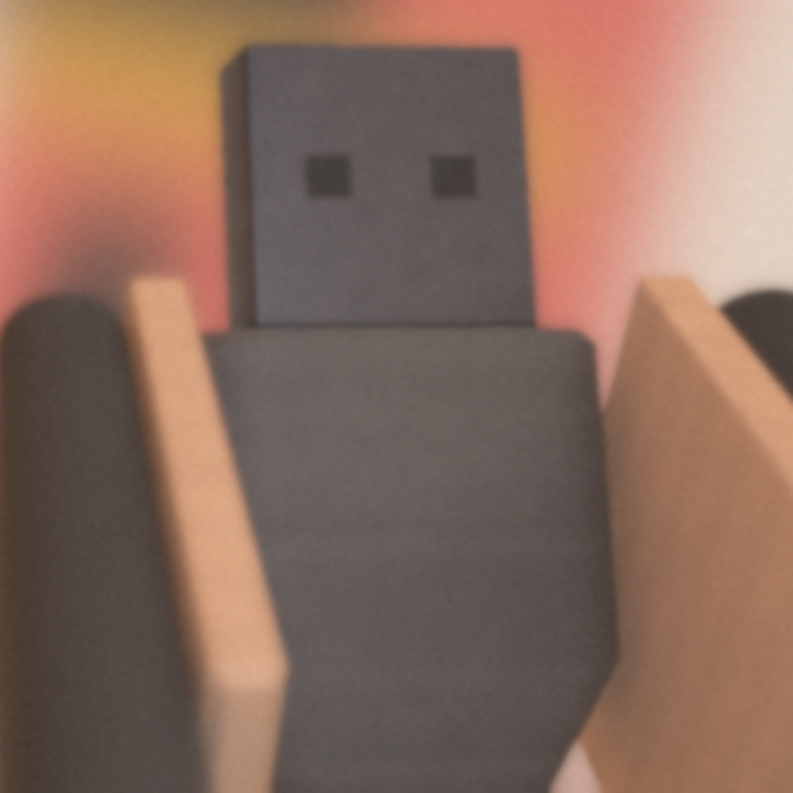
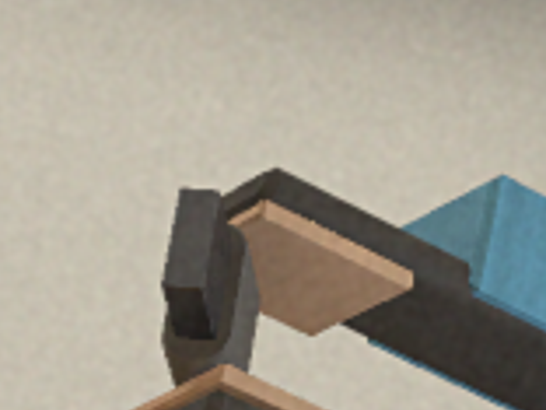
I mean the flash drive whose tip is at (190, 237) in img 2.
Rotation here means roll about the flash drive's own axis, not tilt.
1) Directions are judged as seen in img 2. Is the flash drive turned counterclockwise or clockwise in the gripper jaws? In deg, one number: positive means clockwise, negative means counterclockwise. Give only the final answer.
-4

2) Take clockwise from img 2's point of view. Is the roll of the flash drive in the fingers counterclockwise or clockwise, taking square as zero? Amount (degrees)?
4 deg counterclockwise

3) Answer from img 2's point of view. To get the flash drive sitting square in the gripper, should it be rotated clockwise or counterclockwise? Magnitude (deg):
4 deg clockwise
